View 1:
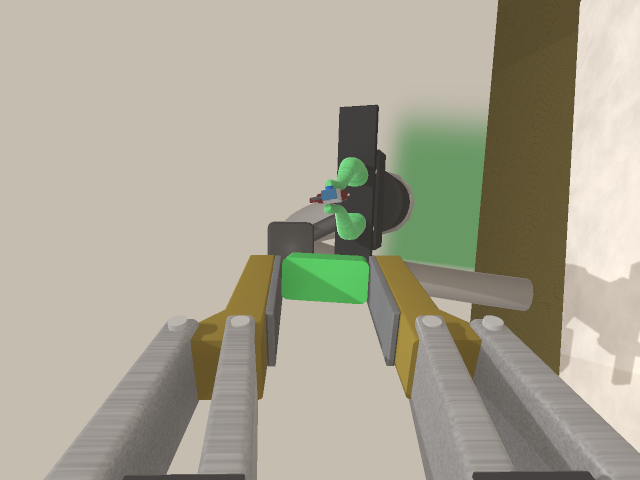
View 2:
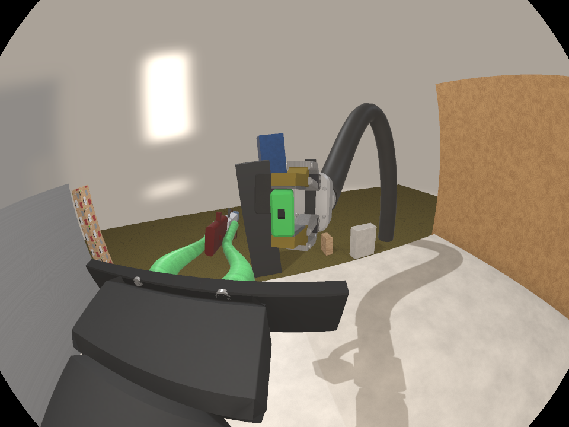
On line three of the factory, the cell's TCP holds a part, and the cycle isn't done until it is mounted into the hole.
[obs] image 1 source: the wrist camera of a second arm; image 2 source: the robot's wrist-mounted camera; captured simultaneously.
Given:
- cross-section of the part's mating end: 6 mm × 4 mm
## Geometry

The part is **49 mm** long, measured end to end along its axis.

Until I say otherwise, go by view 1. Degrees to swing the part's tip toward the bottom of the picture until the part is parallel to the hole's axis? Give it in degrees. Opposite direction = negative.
0

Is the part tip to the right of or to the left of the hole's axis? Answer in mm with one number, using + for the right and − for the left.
2

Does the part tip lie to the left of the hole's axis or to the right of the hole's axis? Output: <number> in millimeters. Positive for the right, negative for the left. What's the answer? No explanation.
2

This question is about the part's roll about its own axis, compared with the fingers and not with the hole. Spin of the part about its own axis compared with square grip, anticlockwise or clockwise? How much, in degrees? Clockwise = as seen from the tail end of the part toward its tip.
clockwise, 10°

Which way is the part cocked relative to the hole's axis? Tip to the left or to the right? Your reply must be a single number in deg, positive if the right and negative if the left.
0

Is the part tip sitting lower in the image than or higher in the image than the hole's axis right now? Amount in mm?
higher, 31 mm

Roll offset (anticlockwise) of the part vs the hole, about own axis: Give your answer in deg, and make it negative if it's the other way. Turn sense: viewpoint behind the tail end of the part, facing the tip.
-11

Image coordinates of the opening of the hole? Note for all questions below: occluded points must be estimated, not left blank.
(324, 271)

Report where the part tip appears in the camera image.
(328, 194)

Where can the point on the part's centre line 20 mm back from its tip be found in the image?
(331, 196)

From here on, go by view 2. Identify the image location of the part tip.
(236, 215)

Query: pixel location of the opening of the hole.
(281, 214)

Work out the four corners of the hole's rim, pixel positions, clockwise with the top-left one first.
(277, 209), (284, 208), (285, 218), (277, 219)

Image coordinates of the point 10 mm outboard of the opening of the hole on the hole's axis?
(280, 217)

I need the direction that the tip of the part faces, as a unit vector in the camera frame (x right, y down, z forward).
[0.03, -0.24, 0.97]

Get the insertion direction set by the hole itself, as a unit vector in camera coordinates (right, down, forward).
[0.04, -0.24, 0.97]

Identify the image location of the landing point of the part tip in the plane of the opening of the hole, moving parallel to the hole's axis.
(236, 215)

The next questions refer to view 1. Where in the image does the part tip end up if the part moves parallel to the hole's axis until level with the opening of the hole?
(328, 194)

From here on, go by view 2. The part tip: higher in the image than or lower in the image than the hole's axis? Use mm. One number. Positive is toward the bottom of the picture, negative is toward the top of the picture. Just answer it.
1
